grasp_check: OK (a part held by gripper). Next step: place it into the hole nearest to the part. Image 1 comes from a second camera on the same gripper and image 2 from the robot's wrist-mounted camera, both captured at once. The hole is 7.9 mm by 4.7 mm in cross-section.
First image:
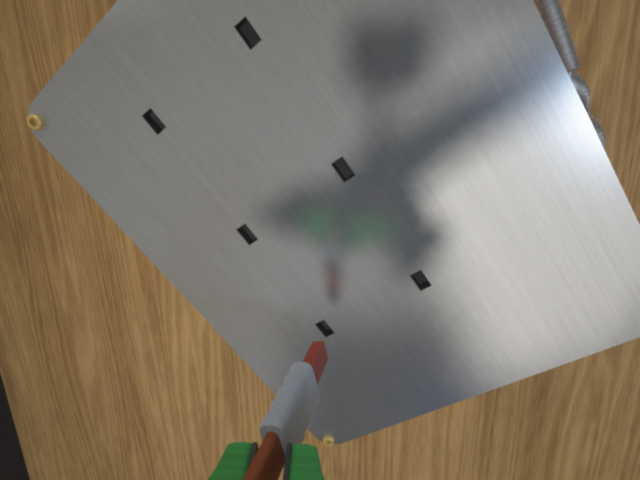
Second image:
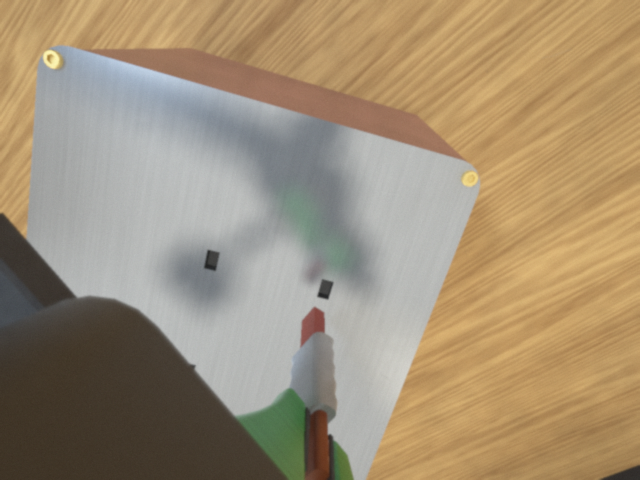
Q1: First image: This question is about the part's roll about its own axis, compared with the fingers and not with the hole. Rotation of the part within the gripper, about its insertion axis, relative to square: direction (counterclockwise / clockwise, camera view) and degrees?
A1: counterclockwise, 15°

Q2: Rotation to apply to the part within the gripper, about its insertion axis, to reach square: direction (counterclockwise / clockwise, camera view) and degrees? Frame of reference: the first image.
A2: clockwise, 15°

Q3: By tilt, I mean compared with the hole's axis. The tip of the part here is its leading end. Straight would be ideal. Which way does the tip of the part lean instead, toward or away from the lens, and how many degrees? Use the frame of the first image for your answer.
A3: Away from the lens, 4°

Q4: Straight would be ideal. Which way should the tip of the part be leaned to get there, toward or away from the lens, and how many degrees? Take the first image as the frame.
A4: Toward the lens, 4°

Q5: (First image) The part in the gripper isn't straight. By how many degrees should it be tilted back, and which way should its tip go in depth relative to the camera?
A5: 4°, tip toward the camera

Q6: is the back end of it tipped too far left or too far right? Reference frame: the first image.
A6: left

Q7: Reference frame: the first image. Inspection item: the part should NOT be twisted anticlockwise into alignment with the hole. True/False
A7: False

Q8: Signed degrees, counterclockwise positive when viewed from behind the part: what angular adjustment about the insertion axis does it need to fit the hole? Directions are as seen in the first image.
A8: +21

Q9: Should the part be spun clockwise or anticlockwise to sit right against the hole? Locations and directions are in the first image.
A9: anticlockwise

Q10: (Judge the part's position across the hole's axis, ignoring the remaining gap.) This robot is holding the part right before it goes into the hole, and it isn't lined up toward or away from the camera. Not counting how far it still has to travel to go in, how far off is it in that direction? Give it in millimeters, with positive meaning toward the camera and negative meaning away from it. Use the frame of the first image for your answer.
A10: +5 mm

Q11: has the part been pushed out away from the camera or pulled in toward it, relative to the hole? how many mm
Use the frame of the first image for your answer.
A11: pulled in toward the camera, 5 mm
